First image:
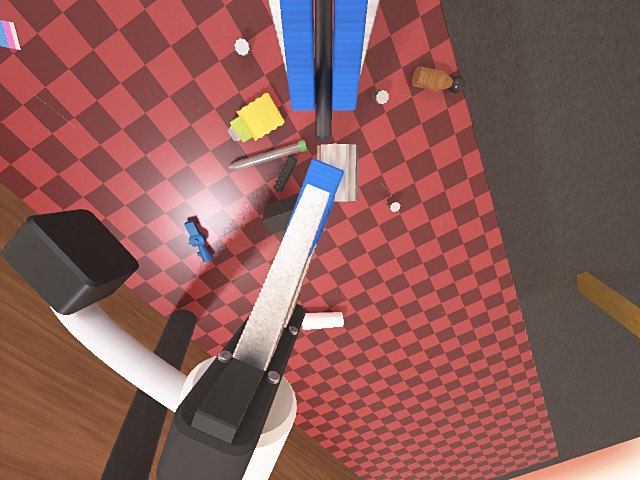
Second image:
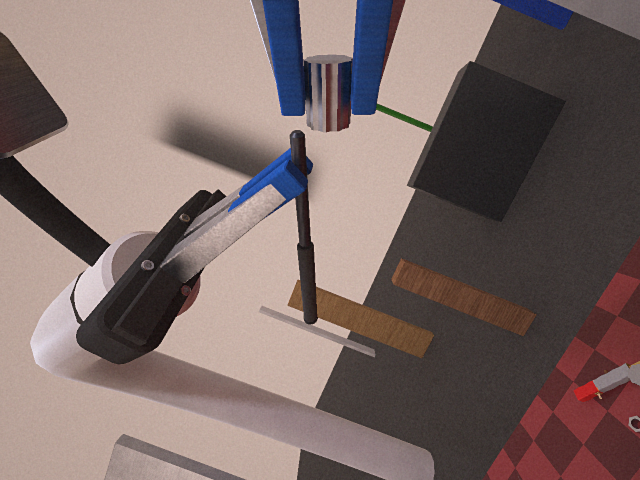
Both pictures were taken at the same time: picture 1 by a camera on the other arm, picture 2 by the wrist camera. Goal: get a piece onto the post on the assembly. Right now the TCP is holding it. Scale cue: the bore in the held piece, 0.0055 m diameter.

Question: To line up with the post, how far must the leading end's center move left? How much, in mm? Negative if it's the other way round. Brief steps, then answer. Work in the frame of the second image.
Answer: Leading end at x=328, y=124, post at x=296, y=131
Gap along the axis ≈ 0.8 mm
Pushed straight on, it lands at x=328, y=126
Its miss has a component of 31.8 px right
Scale that way ≈ 2.99 px/mm
Offset = 31.8 / 2.99 = 10.6 mm
Answer: 10.6

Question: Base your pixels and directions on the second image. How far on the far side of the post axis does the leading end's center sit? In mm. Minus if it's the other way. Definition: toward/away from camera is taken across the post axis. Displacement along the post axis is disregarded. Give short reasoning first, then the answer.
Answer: The second image: leading end at x=328, y=124, post at x=296, y=131
The first image: leading end at x=338, y=146, post at x=323, y=140
Let g be the gap along the axis, d the offset away from the second image's camera, and s the offset to the right in the second image
s ≈ 10.7 mm
In the second image it looks 1.8 mm out along the axis: 0.94 g + 0.35 d - 0.02 s = 1.8
In the first image it looks 5.2 mm across the axis (right is positive): 0.99 d + 0.16 s = 5.2
Solving: g = 0.8 mm, d = 3.5 mm
Answer: 3.5
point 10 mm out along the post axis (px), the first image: x=323, y=172
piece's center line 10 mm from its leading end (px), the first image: x=337, y=174
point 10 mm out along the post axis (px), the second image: x=294, y=99
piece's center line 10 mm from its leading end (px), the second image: x=328, y=92
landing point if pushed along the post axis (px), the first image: x=338, y=143

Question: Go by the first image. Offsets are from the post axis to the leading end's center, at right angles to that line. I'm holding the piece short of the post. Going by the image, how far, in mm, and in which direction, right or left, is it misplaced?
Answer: 4.9 mm, right

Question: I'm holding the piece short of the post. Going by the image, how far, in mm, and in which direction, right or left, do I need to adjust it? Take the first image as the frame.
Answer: 4.9 mm, left
